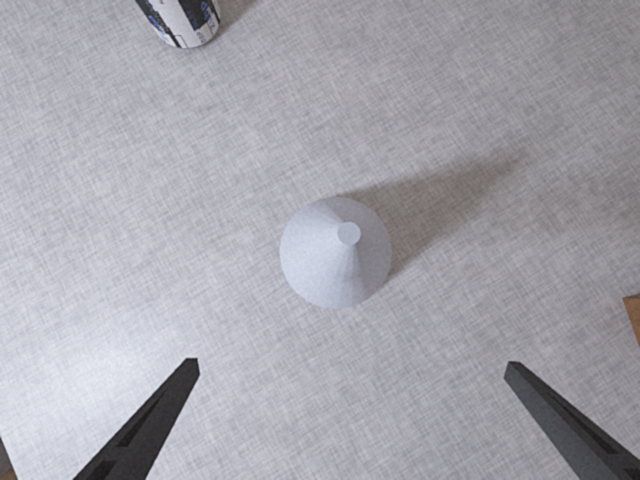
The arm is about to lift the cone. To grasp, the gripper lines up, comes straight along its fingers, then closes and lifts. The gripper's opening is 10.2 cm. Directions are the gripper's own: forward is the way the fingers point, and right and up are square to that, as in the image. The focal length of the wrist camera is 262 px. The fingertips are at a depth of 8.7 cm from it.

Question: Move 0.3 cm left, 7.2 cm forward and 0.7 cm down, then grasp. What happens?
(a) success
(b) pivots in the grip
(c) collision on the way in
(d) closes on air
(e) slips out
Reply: e

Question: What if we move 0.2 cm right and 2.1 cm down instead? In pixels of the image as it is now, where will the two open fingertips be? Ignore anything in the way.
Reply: [214, 412] and [499, 415]

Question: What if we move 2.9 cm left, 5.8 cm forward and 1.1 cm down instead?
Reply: [197, 301] and [379, 302]

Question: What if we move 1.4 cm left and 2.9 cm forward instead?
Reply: [197, 315] and [430, 317]

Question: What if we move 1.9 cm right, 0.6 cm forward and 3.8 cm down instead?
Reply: [267, 430] and [523, 434]

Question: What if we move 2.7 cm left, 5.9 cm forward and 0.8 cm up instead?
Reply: [196, 268] and [385, 270]
